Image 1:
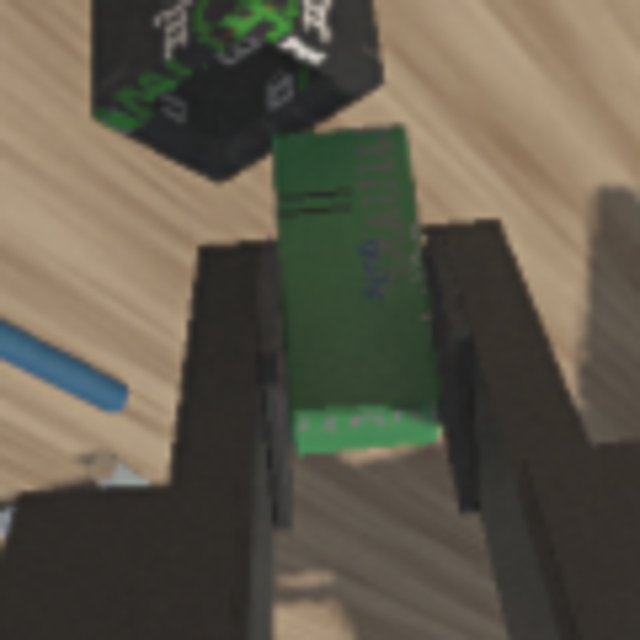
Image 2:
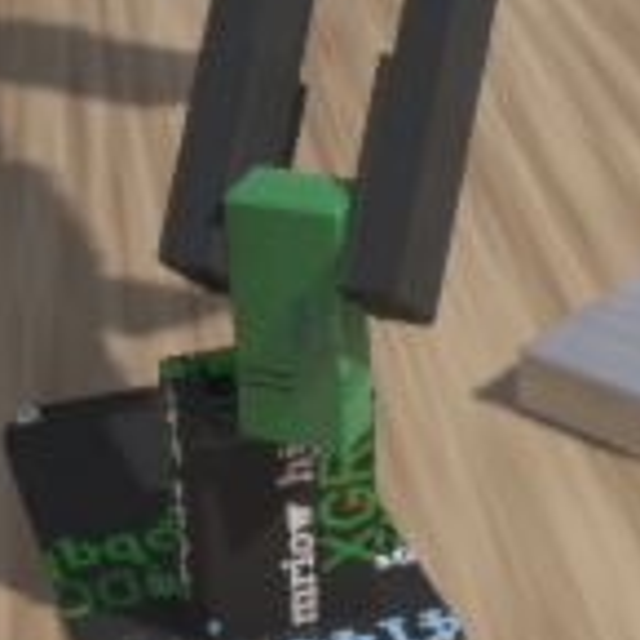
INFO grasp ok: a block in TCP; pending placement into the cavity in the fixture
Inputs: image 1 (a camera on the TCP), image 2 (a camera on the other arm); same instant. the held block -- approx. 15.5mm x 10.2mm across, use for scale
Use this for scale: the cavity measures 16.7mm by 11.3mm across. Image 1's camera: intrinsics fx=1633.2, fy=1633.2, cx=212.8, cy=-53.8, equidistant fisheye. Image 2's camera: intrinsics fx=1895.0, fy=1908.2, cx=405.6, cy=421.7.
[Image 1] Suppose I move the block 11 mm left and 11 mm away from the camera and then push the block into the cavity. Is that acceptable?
No. That move goes the wrong way. Turn the block 40° counterclockwise, as seen from its back end. Move the block 11 mm left and 11 mm toward the camera. Then guide it straight in.
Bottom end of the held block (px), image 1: (340, 150)
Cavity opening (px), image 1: (237, 99)
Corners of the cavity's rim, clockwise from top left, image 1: (147, 113), (255, 41), (328, 84), (219, 152)
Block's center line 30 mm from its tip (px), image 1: (362, 385)
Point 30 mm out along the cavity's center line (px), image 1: (254, 340)
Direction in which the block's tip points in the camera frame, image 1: [-0.03, -0.75, 0.66]
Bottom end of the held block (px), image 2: (307, 428)
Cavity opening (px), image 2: (265, 377)
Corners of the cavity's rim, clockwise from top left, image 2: (197, 369), (309, 349), (334, 386), (219, 407)
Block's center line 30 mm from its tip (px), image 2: (296, 225)
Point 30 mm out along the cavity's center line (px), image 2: (257, 180)
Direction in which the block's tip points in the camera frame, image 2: [0.02, 0.85, 0.53]
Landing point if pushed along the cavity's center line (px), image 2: (307, 430)
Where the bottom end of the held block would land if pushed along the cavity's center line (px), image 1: (339, 148)
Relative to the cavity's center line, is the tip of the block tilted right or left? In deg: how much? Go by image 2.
Right, 1°
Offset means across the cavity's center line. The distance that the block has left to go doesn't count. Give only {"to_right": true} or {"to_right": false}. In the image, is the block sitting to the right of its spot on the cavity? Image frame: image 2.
{"to_right": true}
